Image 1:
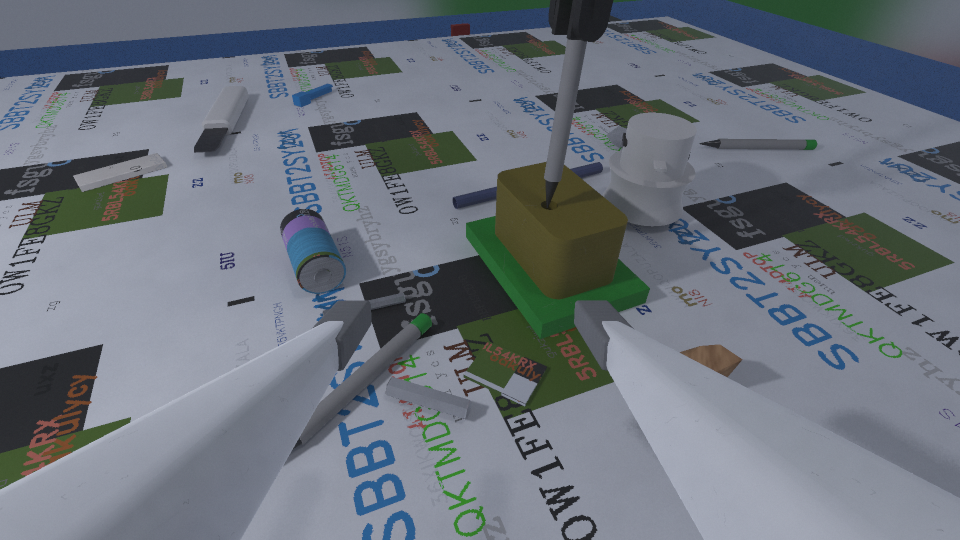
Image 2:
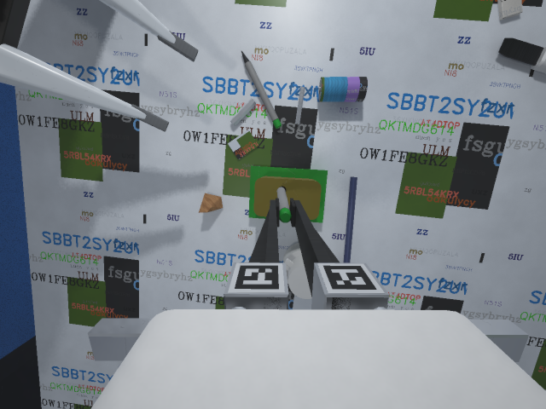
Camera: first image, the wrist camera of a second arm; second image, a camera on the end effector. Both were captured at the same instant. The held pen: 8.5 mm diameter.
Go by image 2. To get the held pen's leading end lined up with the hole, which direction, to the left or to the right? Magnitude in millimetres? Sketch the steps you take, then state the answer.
Leading end at [280, 188], hole at [282, 190]
Gap along the axis ≈ 0.2 mm
Pushed straight in, it lands at [280, 187]
Its miss has a component of 1.6 px to the left
Scale that way ≈ 0.91 px/mm
Offset = 1.6 / 0.91 = 1.8 mm
Final answer: Right, 1.8 mm
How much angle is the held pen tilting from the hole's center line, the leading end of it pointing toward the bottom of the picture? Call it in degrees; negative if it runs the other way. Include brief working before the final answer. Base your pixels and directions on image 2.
Leading end at [280, 188]
50 mm back along its center line: [282, 199]
If it were straight, that would be at [278, 193]
The difference has a component of 6.3 px toward the bottom of the picture
At about 1.12 px/mm, that's 6.3 / 1.12 = 5.6 mm
Its back end leans asin(5.6 / 50) = 6° that way, so its leading end points toward the top of the picture
Final answer: -6
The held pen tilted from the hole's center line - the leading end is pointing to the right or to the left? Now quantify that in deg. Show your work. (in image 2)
Leading end at [280, 188]
50 mm back along its center line: [282, 199]
If it were straight, that would be at [278, 193]
The difference has a component of 3.7 px to the right
At about 1.13 px/mm, that's 3.7 / 1.13 = 3.3 mm
Its back end leans asin(3.3 / 50) = 4° that way, so its leading end points to the left
Final answer: Left, 4°
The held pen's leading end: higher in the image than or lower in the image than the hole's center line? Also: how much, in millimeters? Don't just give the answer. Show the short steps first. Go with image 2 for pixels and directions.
Leading end at [280, 188], hole at [282, 190]
Gap along the axis ≈ 0.2 mm
Pushed straight in, it lands at [280, 187]
Its miss has a component of 2.3 px toward the top of the picture
Scale that way ≈ 0.91 px/mm
Offset = 2.3 / 0.91 = 2.5 mm
Final answer: Higher, 2.5 mm
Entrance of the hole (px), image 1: [549, 205]
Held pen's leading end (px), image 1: [547, 207]
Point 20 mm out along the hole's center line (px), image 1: [553, 170]
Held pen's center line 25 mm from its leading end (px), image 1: [555, 161]
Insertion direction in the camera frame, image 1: [-0.02, 0.77, 0.64]
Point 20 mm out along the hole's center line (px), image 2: [281, 192]
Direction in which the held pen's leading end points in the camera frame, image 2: [0.00, -0.27, 0.96]
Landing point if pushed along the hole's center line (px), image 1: [547, 207]
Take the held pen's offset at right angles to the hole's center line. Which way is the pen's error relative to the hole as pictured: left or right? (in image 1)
Left
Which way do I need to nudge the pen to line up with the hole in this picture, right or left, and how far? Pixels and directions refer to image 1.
Right, 0.9 mm
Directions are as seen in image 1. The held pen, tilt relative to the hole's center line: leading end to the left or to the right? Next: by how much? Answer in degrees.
Left, 3°
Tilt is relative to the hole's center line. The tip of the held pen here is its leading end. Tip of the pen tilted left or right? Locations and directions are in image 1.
Left
